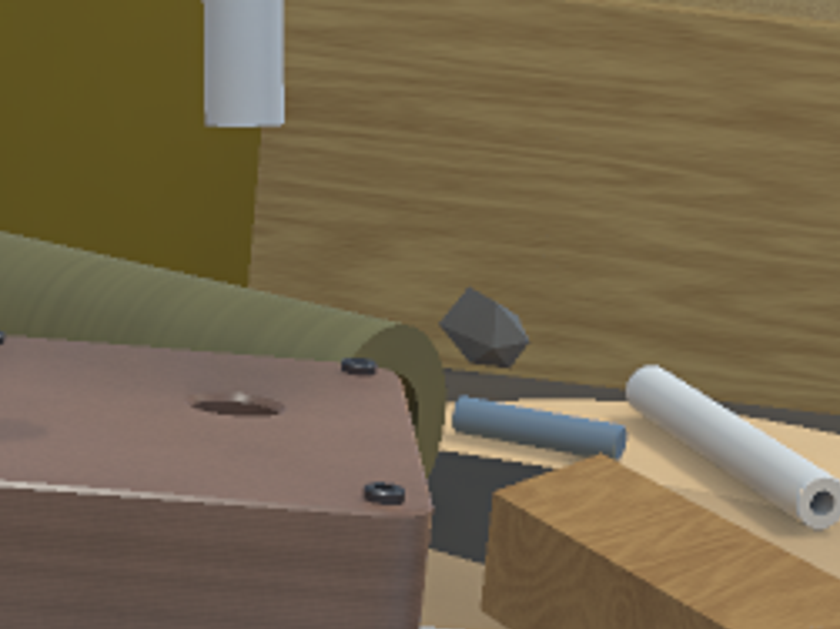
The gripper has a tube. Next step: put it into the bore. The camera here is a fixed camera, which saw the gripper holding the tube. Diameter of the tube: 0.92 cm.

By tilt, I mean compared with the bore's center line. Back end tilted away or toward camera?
away
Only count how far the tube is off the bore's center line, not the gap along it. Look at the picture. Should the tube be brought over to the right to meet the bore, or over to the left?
right
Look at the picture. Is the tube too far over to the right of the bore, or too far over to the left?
left
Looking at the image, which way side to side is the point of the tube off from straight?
Right
